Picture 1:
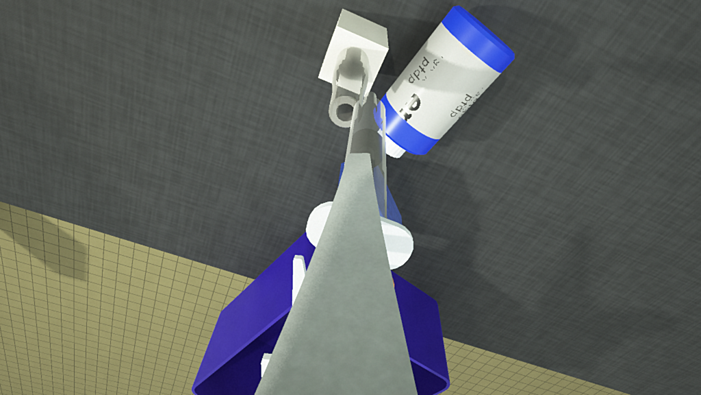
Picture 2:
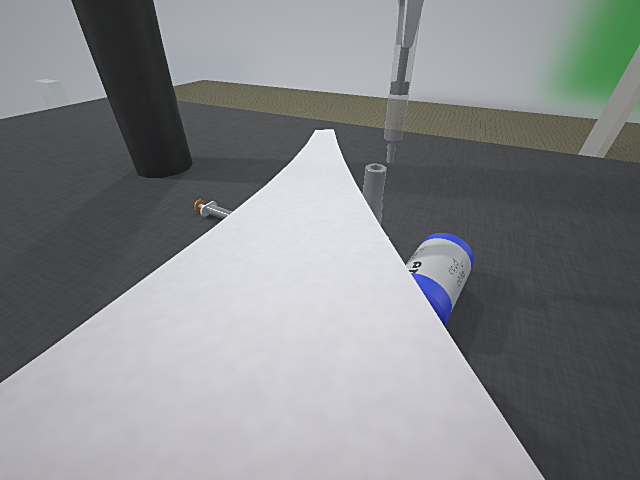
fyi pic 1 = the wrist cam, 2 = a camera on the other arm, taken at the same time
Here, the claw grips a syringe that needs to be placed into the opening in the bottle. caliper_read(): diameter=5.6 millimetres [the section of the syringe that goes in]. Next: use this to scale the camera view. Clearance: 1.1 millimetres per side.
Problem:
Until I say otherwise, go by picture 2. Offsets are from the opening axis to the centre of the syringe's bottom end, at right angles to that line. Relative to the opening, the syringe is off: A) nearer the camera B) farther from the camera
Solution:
B
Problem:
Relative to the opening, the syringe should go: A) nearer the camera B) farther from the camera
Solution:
A
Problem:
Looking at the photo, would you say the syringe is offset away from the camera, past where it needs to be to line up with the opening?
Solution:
Yes
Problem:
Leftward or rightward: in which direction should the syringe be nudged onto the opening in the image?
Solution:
Leftward
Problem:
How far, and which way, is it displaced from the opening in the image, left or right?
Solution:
8 mm right
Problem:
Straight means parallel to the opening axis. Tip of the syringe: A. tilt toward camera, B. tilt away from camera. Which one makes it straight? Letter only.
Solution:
B
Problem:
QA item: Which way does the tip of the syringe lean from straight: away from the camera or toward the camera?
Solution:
The tip leans 2° toward the camera.
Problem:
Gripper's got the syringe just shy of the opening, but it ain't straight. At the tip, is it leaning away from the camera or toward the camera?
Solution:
Toward
